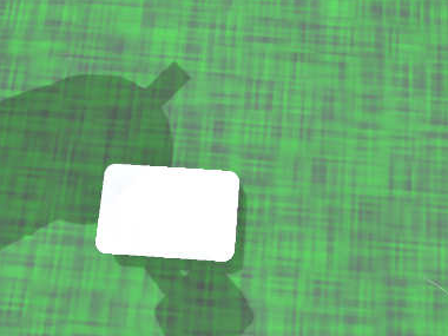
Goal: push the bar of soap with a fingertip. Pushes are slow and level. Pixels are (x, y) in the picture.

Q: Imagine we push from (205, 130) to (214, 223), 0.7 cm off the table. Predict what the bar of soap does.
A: It slides, and turns clockwise by about 40° (seen from above).
